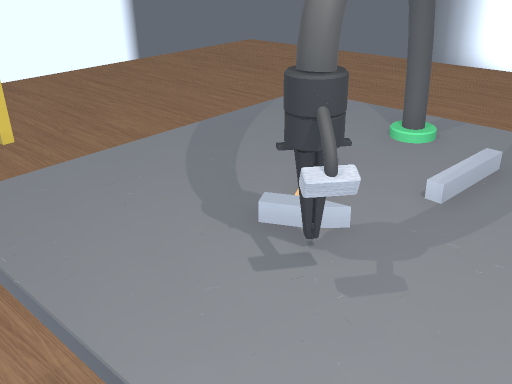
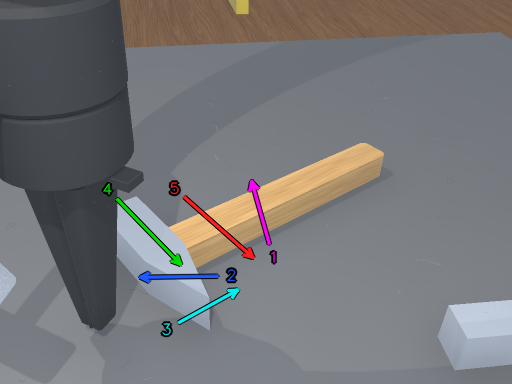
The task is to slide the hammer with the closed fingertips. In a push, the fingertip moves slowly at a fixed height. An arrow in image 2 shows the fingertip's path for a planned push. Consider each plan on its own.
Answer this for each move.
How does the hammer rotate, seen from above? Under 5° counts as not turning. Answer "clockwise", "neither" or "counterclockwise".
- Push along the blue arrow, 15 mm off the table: clockwise
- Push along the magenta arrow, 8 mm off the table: counterclockwise
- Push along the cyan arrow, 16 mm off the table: counterclockwise
